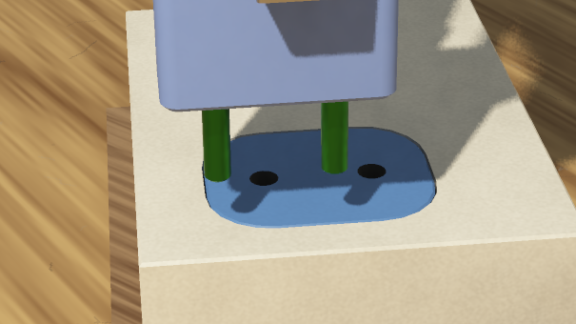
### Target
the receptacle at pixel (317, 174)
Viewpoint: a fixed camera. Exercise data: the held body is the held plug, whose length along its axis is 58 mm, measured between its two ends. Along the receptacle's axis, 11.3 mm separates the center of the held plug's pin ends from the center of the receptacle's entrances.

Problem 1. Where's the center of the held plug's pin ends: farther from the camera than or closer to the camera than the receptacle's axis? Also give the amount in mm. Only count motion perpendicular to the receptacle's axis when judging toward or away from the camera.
18.1 mm closer
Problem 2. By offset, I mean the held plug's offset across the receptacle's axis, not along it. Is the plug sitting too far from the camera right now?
No
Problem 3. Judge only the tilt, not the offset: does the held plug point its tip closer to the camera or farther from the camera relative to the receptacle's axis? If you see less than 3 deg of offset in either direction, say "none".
none
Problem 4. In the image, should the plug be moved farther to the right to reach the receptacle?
Yes
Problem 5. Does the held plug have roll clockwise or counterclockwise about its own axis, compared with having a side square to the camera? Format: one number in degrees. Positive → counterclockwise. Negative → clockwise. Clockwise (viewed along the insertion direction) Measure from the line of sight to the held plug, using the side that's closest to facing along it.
6
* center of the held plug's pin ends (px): (276, 173)
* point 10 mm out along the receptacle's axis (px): (317, 124)
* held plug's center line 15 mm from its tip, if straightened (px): (275, 91)
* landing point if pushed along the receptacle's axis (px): (277, 231)
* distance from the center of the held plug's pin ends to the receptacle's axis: 19.4 mm
